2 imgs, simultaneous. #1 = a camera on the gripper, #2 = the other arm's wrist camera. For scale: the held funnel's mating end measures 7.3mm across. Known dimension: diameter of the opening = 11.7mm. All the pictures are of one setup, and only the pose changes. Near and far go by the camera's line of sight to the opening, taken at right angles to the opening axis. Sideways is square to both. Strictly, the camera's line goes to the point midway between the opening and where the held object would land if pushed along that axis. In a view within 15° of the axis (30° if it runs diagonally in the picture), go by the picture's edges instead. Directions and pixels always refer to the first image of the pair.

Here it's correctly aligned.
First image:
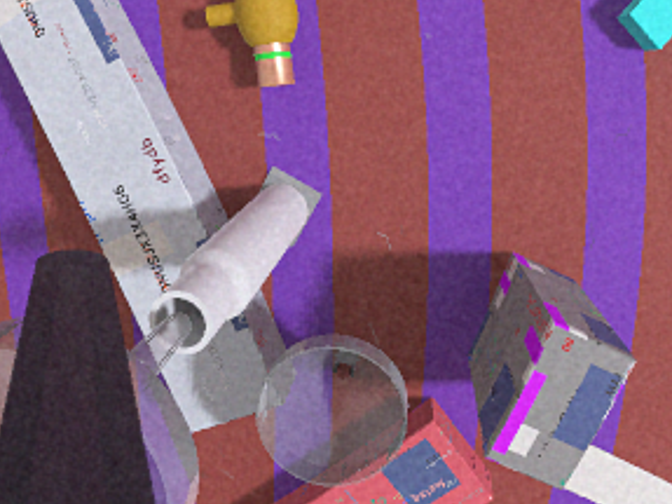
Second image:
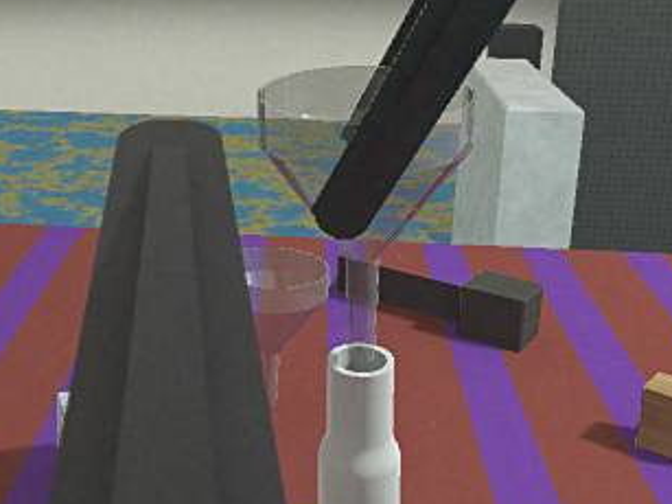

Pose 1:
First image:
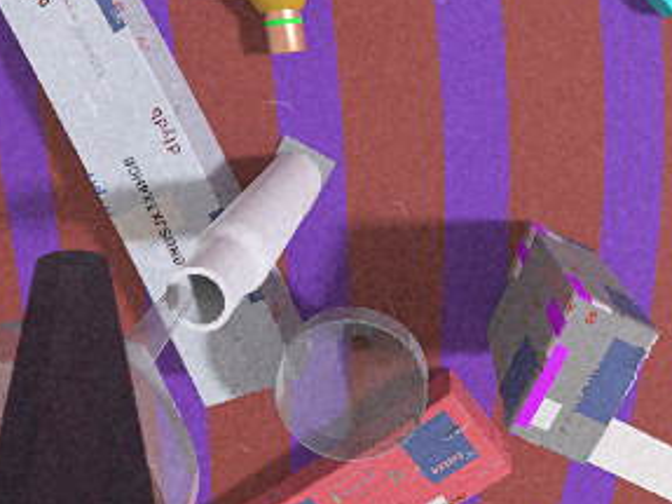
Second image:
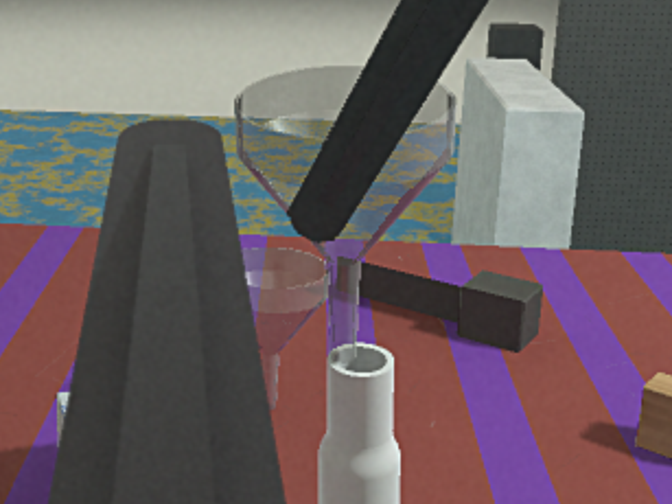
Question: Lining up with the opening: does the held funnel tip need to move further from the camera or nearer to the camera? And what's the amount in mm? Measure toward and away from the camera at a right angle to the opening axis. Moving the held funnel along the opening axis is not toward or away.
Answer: Nearer, 2.1 mm

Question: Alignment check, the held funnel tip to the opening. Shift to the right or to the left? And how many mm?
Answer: Right, 3.4 mm

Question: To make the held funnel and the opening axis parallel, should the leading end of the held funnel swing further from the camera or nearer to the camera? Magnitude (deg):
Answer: Further, 3°
